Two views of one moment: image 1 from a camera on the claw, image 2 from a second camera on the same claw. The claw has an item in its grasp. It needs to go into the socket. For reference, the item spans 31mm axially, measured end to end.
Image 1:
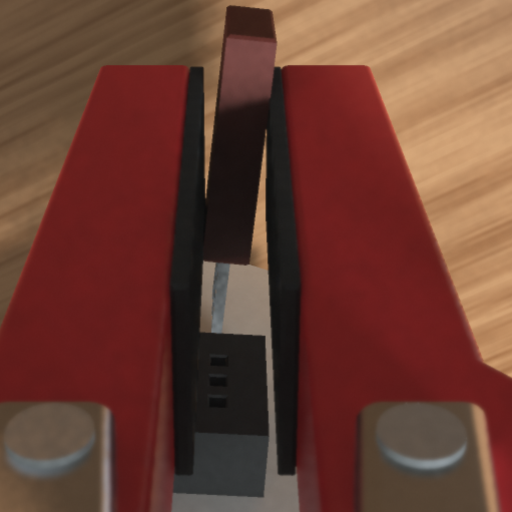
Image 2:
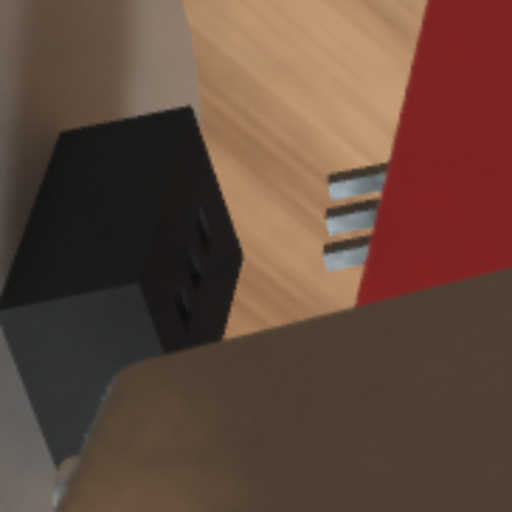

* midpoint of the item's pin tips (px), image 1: (216,313)
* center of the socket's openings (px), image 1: (218,380)
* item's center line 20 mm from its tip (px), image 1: (238,128)
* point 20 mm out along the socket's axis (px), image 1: (229,209)
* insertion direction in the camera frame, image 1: [-0.06, 0.91, 0.41]
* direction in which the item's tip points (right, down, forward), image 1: [-0.11, 0.94, 0.33]
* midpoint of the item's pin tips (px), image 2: (327,222)
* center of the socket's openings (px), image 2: (194,268)
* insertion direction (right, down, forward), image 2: [-0.98, 0.21, 0.07]
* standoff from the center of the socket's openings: 7.4 mm
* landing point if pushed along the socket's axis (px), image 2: (194,248)
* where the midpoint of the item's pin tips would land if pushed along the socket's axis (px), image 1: (212,373)
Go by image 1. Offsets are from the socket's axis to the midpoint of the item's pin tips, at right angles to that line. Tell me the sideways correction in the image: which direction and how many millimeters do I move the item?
Right, 0.6 mm
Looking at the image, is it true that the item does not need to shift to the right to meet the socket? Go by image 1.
No
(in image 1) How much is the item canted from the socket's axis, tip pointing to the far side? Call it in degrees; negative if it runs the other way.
-5
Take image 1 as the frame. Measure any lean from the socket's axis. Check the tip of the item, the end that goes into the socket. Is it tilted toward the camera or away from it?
Toward the camera
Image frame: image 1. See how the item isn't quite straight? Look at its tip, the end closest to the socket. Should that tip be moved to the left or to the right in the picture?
Right
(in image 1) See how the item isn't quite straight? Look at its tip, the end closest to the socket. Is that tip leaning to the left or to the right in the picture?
Left
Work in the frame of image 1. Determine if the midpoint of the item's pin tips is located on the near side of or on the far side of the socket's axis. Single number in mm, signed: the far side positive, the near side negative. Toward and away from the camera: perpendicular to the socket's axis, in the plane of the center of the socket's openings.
1.0
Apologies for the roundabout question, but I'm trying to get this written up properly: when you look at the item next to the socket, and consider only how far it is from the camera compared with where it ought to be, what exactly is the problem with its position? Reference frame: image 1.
It's too far from the camera
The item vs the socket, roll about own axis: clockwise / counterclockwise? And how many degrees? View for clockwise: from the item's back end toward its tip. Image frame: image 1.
0 degrees
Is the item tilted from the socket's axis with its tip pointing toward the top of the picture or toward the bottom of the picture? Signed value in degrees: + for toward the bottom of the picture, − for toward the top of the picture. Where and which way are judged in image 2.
0
